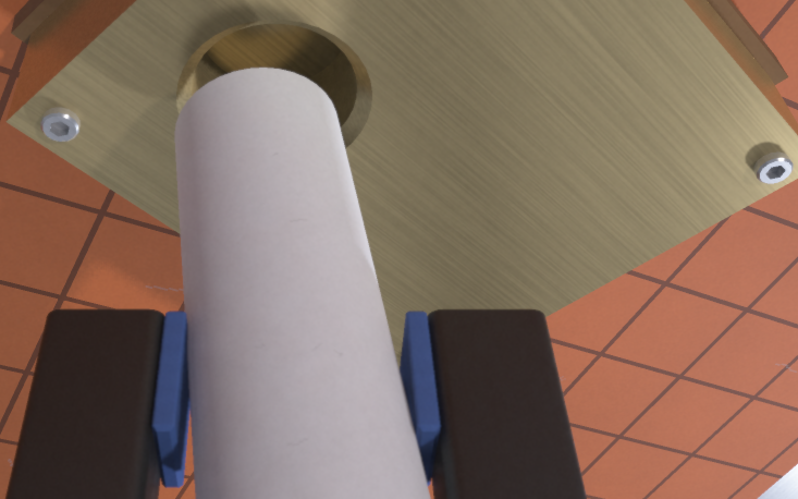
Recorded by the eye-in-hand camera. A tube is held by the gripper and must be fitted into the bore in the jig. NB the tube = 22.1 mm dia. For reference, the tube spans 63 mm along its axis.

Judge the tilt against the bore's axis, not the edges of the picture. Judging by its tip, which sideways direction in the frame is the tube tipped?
Left
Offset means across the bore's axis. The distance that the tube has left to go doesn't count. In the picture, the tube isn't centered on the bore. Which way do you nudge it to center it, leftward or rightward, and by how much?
Rightward, 2 mm
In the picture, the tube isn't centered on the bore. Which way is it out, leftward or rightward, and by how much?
Leftward, 2 mm
